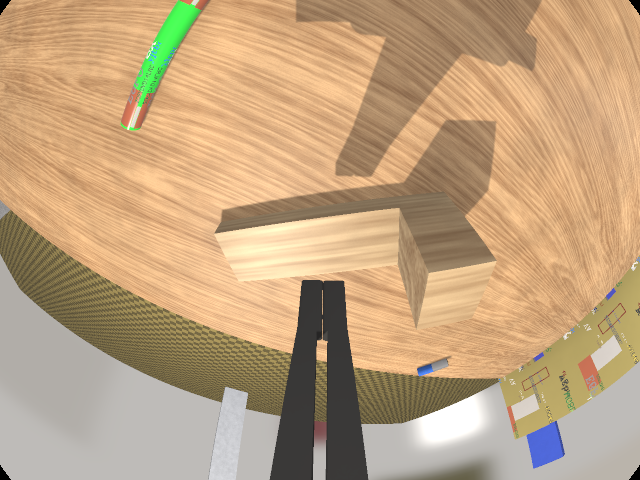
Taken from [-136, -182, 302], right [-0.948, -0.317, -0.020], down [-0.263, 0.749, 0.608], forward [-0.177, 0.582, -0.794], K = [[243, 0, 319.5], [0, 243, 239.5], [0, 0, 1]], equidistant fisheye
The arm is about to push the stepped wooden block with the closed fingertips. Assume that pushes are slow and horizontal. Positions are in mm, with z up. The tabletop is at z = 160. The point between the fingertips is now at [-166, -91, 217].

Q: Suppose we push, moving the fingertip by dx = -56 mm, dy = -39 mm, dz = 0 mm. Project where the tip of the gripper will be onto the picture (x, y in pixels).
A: [450, 258]

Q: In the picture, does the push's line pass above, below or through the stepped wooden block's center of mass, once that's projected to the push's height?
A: Above it

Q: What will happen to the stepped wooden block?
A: It slides, and turns clockwise by about 10° (seen from above).

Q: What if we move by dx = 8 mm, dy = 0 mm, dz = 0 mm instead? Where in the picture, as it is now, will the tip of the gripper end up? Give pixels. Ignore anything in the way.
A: [308, 282]

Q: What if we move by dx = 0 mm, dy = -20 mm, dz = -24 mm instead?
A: [335, 229]

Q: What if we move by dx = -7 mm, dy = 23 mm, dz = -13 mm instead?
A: [321, 295]

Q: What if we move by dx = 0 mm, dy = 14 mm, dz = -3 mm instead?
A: [314, 297]
